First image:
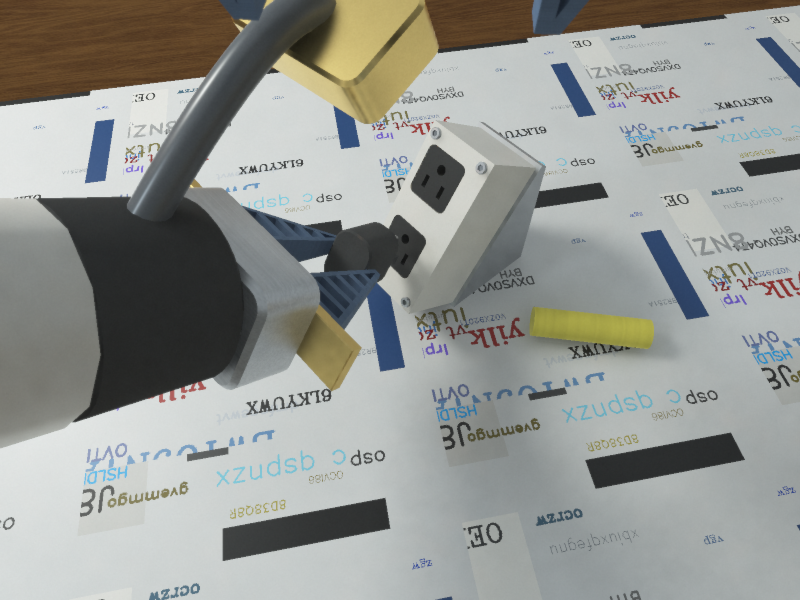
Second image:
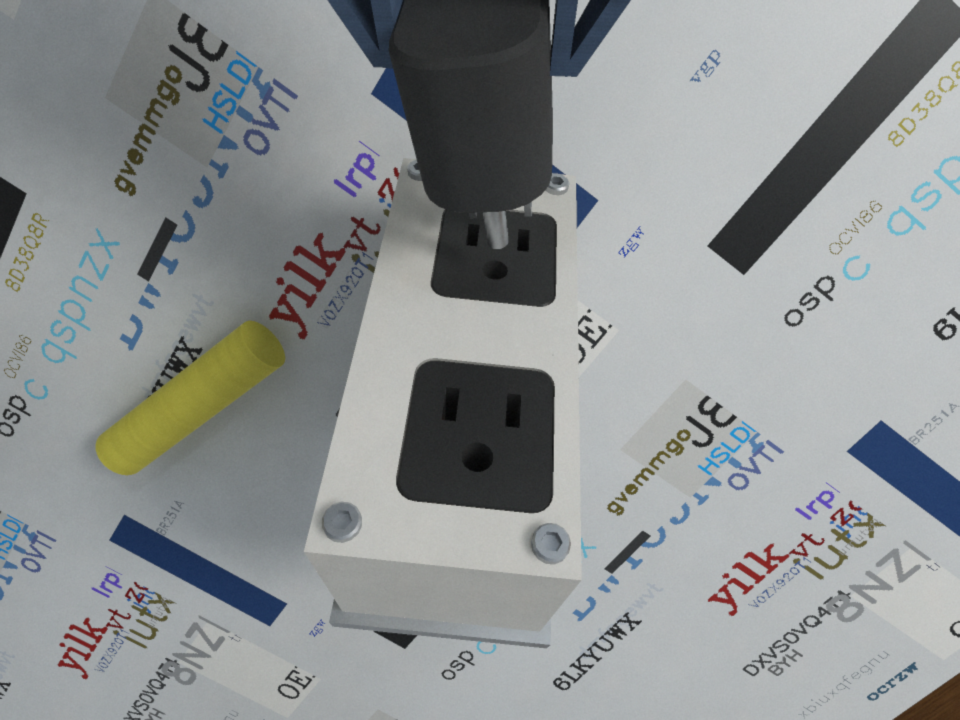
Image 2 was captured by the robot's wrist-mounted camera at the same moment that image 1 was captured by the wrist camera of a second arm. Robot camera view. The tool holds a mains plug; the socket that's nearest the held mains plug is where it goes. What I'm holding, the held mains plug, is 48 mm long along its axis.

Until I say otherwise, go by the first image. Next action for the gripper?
Swing the mains plug's back end 7° toward the top of the picture and 8° to the far side, pivoting on its leading end. Move the mains plug 0.7 mm toward the bottom of the picture and 0.6 mm to the far side. Then guide it straight in.
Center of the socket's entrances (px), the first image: (401, 246)
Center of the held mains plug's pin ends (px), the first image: (391, 246)
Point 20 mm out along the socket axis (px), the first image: (379, 249)
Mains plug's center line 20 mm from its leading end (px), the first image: (374, 252)
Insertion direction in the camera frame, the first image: [0.64, -0.15, 0.76]
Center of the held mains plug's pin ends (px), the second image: (500, 224)
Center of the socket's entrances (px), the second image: (496, 252)
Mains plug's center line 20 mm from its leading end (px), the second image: (490, 150)
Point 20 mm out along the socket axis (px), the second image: (504, 186)
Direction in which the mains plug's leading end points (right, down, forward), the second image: [0.13, 0.56, 0.82]
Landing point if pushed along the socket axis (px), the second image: (496, 255)
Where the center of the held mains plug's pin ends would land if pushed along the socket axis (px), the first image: (401, 245)
